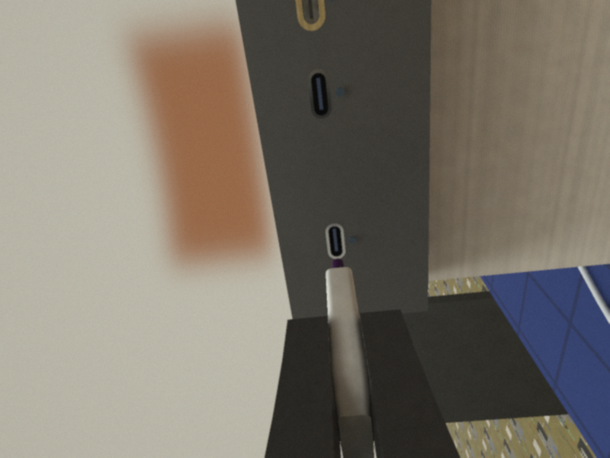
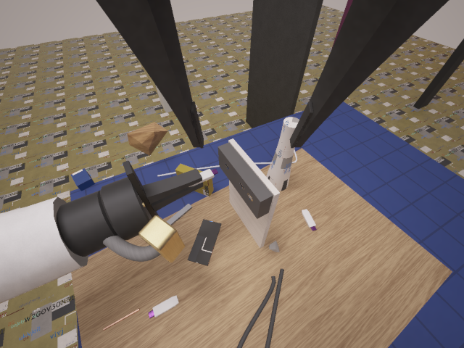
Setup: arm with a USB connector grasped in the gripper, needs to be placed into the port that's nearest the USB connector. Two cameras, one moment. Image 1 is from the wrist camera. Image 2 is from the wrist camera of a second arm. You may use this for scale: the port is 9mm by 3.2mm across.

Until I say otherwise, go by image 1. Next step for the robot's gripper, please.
It's lined up and straight, so slide it straight in.
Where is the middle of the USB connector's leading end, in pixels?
(339, 273)
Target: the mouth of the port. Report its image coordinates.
(335, 241)
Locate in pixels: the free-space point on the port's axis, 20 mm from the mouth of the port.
(340, 285)
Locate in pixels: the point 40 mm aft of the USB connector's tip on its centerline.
(356, 437)
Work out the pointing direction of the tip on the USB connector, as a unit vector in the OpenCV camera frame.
[0.02, -0.45, 0.89]
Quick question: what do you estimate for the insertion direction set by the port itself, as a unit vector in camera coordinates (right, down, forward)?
[0.02, -0.44, 0.90]
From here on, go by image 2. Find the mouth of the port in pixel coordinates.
(227, 166)
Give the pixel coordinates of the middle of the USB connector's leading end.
(216, 170)
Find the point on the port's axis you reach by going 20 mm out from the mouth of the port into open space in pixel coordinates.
(213, 172)
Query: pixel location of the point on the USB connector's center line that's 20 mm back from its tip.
(202, 176)
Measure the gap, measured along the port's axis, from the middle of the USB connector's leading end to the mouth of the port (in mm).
15.2 mm
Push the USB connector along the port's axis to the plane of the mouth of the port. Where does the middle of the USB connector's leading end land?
(227, 166)
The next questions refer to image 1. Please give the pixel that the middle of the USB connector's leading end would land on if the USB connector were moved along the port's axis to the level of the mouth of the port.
(335, 241)
